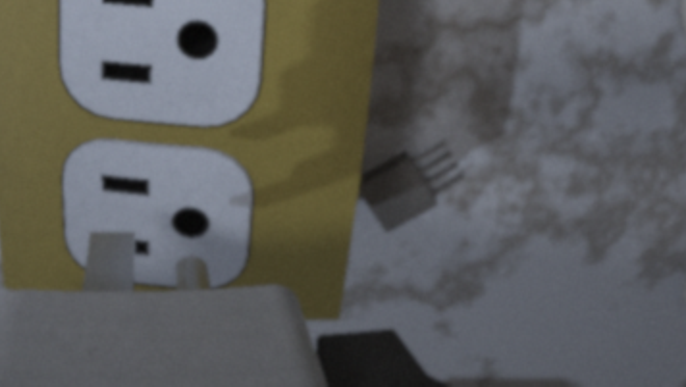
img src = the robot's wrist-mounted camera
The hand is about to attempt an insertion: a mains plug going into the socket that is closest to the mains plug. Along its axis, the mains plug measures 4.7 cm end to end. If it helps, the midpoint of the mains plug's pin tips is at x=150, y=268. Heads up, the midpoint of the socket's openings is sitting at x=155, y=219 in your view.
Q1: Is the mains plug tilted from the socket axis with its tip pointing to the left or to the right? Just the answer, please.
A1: Left

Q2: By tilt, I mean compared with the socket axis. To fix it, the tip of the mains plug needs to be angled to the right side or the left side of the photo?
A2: It needs to be angled to the right side.

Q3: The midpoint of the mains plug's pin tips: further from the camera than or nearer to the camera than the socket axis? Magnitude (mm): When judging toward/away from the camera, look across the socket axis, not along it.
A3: 1.9 mm nearer

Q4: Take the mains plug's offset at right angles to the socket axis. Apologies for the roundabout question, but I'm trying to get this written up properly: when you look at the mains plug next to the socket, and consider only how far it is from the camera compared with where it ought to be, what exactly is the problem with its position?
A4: It's too close to the camera

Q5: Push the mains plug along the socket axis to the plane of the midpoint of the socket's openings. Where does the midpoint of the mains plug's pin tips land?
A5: x=165, y=212

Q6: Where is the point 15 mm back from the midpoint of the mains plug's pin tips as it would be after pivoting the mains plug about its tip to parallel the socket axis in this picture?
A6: x=134, y=331

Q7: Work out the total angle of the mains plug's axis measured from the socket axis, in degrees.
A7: 8.7
